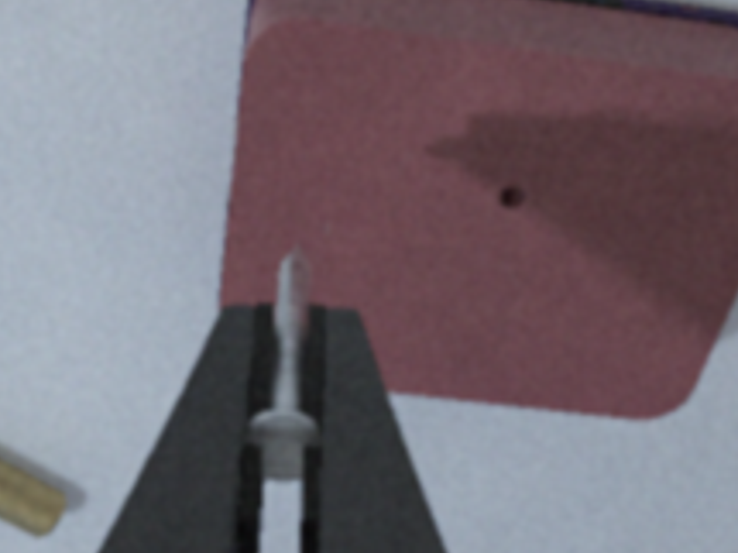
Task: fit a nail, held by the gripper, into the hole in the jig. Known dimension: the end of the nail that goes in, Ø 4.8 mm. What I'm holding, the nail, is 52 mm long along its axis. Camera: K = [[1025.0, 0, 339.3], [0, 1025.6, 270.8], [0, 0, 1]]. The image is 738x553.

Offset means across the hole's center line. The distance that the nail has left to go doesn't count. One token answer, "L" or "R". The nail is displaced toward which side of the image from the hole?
L

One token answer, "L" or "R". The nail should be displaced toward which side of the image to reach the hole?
R

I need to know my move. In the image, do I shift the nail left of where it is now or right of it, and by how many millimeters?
Right of it, 40 mm

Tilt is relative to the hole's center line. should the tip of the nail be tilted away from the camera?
no

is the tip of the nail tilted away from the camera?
yes

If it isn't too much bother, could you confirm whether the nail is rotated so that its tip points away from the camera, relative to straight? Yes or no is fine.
Yes

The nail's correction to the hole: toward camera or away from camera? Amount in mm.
Away from camera, 18 mm.

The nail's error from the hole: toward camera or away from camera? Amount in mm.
Toward camera, 18 mm.
